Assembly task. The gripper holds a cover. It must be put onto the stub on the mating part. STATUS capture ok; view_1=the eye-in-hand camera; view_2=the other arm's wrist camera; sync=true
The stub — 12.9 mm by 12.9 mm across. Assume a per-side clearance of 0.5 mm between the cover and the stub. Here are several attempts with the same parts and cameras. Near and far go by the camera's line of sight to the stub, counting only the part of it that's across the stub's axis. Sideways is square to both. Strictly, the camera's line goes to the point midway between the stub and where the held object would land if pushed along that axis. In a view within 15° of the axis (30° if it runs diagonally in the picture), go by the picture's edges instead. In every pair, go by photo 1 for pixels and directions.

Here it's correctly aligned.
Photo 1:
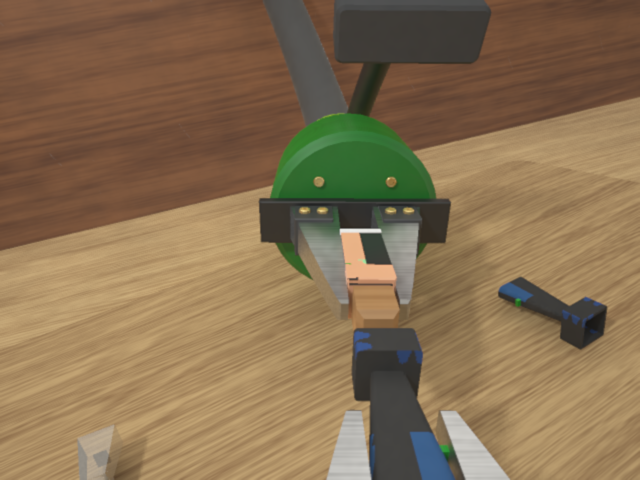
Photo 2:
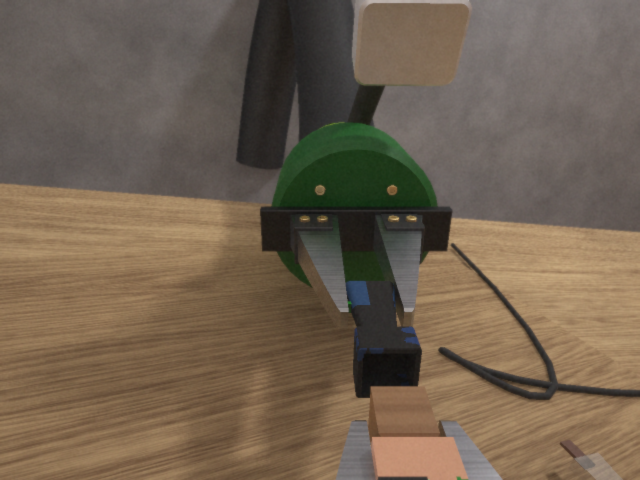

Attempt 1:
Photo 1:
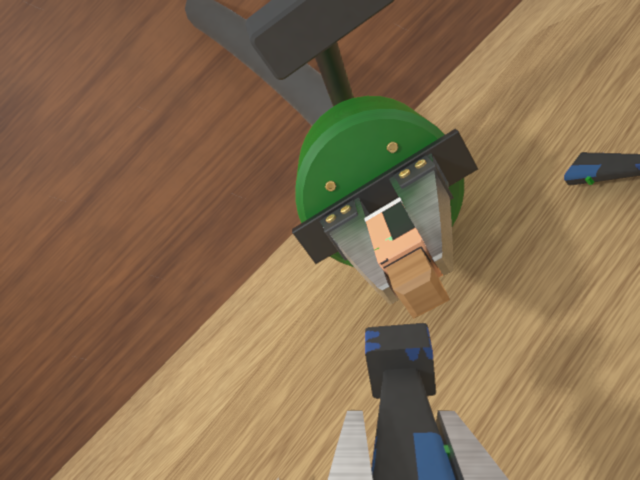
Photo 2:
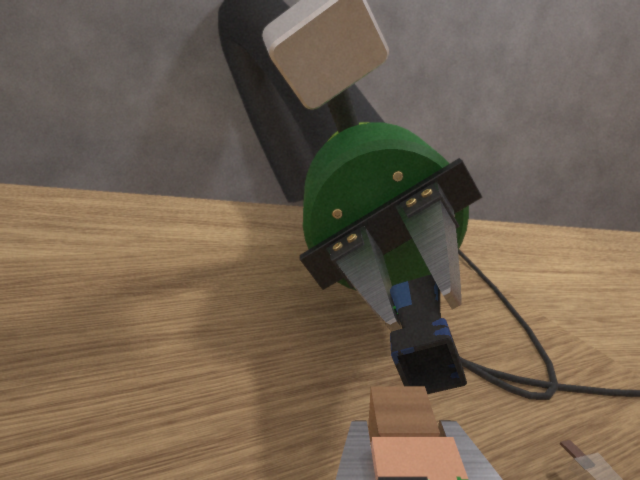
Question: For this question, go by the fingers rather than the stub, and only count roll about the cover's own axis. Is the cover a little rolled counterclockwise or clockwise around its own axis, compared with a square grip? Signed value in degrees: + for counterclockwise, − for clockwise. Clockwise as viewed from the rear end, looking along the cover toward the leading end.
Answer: 11
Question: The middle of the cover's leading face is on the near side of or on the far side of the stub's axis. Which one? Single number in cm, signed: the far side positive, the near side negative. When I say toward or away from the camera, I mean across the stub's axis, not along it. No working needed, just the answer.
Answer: 0.41
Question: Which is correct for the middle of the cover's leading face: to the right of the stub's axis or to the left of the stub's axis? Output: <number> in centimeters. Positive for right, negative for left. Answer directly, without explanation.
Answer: -1.15
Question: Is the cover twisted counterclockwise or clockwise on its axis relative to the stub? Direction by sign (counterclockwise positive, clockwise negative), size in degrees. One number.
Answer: -23
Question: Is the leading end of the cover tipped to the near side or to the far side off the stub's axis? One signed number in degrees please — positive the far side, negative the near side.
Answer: -1
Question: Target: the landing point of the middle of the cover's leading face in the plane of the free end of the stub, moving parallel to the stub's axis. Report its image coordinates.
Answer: [390, 320]
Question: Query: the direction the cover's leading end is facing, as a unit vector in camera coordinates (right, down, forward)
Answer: [0.10, -0.46, 0.88]

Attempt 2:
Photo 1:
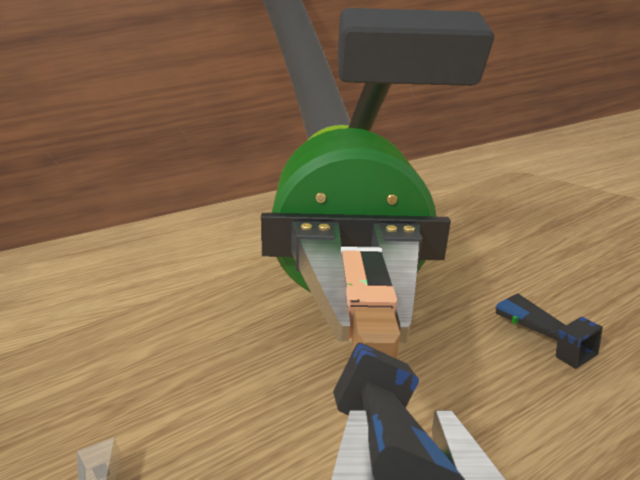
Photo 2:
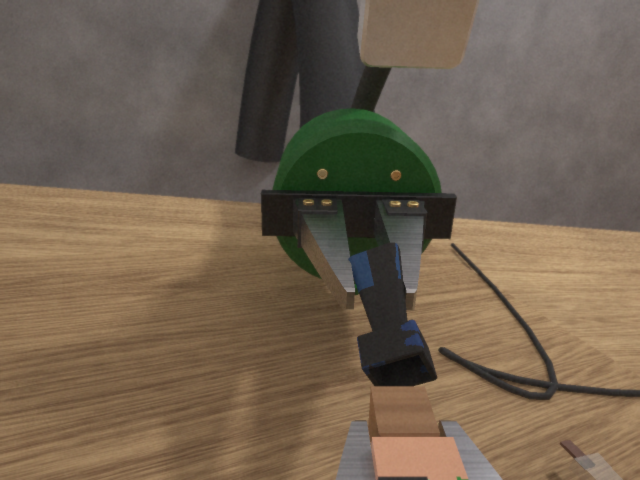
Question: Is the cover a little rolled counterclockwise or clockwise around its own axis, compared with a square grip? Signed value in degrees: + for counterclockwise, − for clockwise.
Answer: -26
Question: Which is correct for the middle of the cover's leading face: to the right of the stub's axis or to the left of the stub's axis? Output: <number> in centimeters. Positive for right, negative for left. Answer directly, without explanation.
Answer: -0.35
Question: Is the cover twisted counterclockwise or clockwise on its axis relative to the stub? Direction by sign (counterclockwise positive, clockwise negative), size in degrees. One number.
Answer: -25
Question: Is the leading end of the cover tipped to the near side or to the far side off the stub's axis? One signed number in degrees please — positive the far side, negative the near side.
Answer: 18
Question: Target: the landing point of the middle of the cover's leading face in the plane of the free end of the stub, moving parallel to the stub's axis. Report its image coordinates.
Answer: [366, 355]
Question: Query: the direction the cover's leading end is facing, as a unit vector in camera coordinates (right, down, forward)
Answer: [-0.07, -0.07, 0.99]

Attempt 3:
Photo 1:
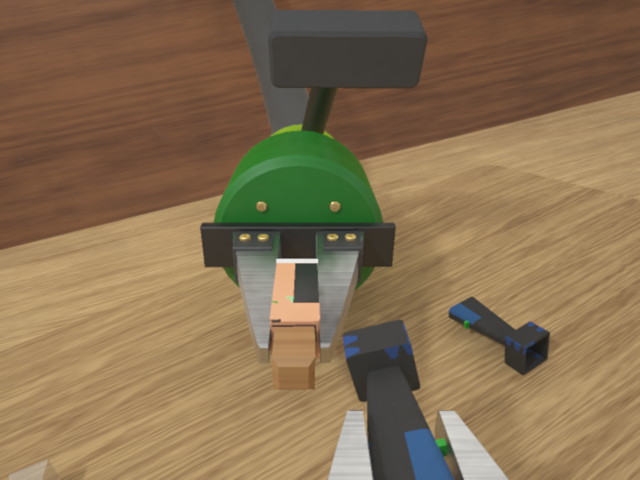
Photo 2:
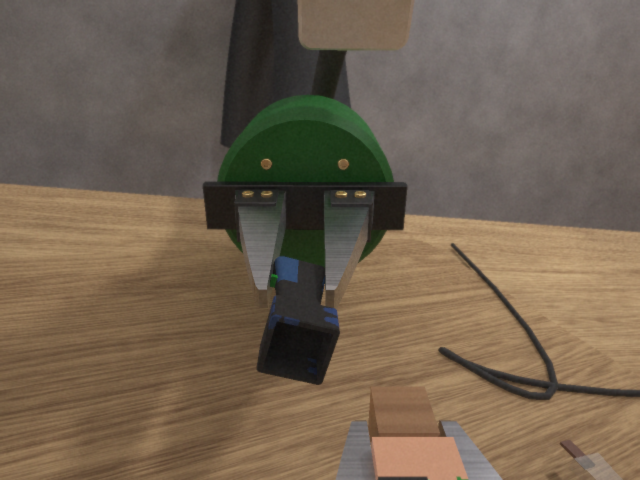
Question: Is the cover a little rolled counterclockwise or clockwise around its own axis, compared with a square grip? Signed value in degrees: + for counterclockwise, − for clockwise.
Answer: 16
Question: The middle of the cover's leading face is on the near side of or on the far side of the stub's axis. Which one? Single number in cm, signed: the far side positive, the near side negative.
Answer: -1.11
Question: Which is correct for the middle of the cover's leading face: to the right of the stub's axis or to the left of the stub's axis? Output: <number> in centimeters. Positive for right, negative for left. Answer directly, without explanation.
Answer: 2.51
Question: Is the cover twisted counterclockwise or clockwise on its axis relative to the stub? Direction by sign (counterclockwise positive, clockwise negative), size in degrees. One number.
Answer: 16
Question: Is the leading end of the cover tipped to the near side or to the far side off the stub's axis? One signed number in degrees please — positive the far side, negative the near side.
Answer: -2
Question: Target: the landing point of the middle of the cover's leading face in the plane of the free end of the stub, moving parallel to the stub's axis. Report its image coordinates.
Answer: [376, 342]
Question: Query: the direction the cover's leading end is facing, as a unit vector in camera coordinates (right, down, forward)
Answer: [-0.03, -0.46, 0.89]
